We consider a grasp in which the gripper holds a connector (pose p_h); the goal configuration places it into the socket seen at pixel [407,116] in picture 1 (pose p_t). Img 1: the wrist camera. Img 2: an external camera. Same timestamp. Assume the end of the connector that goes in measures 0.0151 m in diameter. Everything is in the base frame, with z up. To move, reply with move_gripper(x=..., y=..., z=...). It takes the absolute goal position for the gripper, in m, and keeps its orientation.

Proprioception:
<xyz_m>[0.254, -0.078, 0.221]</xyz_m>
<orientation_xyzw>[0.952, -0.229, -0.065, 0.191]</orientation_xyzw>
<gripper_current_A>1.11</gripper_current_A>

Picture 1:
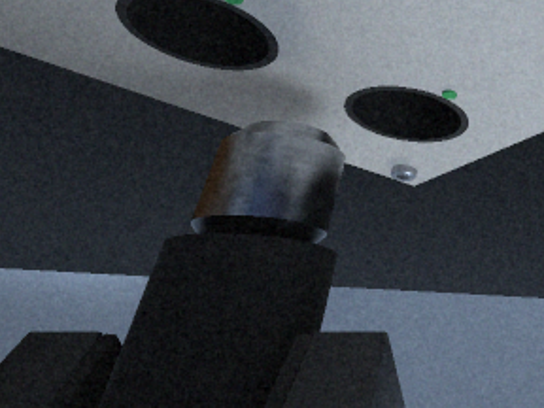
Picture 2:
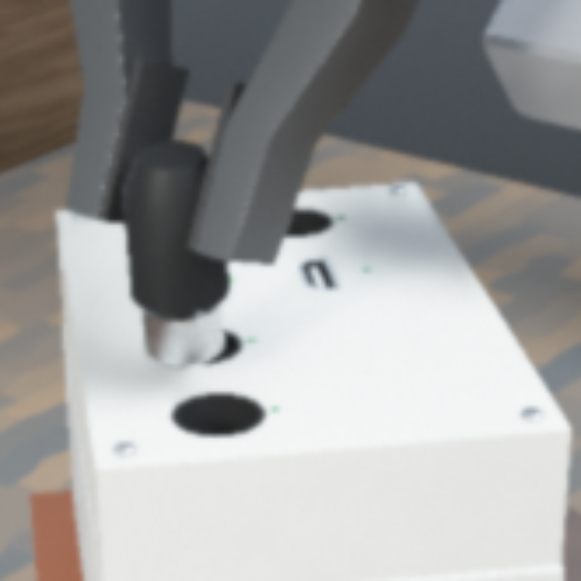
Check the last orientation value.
[0.952, -0.229, -0.065, 0.191]
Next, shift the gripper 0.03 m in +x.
move_gripper(x=0.284, y=-0.078, z=0.221)
